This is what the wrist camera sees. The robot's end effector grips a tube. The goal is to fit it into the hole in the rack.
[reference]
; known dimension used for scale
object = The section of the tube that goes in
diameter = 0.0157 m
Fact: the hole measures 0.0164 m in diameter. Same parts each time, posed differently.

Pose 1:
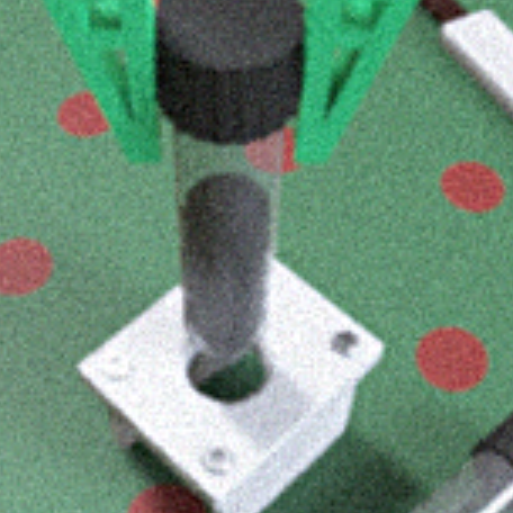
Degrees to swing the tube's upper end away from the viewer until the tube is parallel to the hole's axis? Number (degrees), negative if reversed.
0

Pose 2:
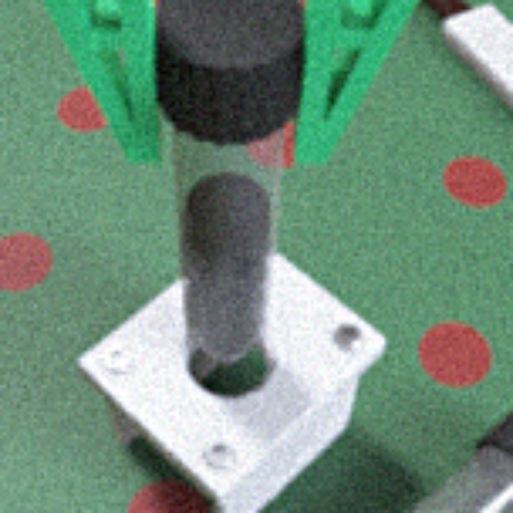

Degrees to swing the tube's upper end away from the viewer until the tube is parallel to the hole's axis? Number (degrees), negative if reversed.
0

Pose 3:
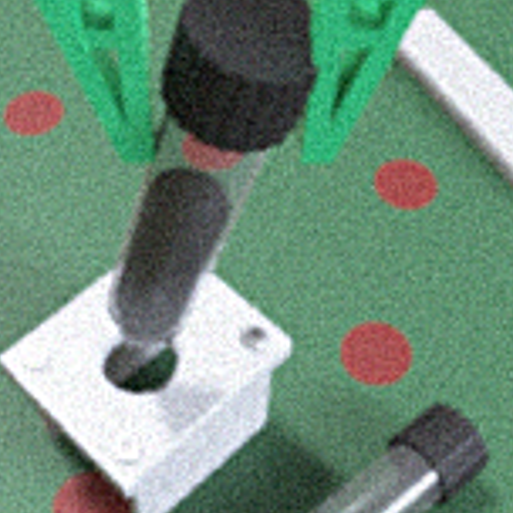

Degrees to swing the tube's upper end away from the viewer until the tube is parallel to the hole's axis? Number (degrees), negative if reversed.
4

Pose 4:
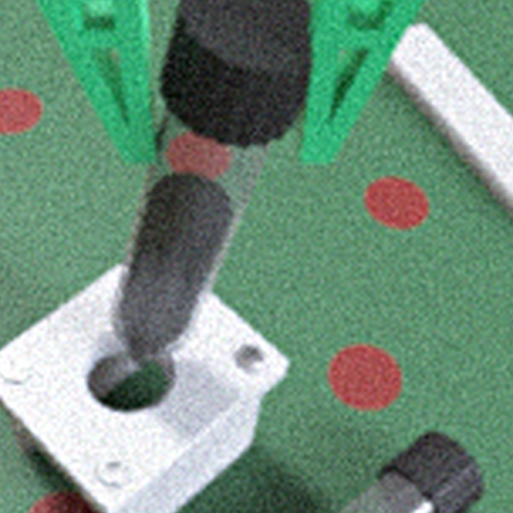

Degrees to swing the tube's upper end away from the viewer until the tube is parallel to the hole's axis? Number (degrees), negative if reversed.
0

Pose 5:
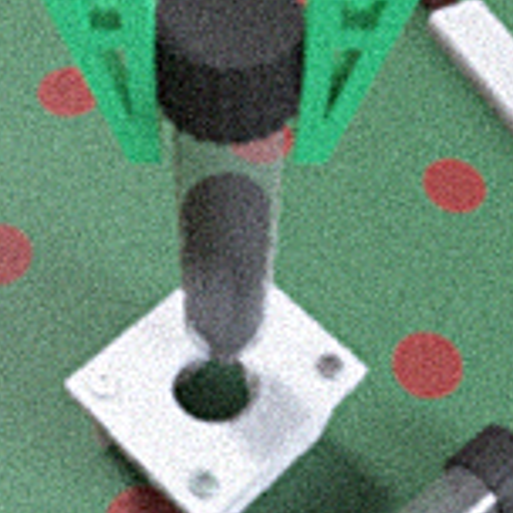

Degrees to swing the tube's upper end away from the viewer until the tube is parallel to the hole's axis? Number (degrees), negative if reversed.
-5

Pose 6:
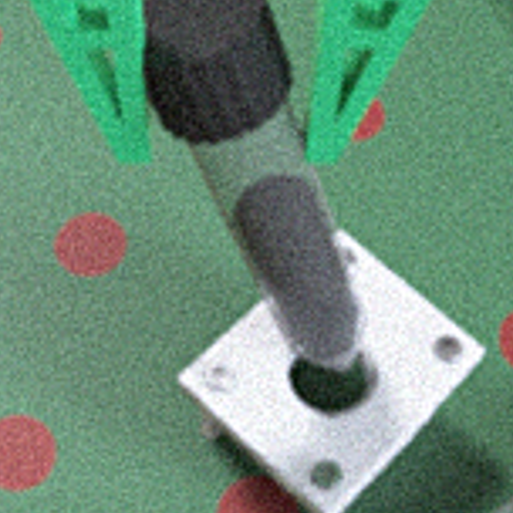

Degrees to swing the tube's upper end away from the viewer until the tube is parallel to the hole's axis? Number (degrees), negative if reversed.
-4
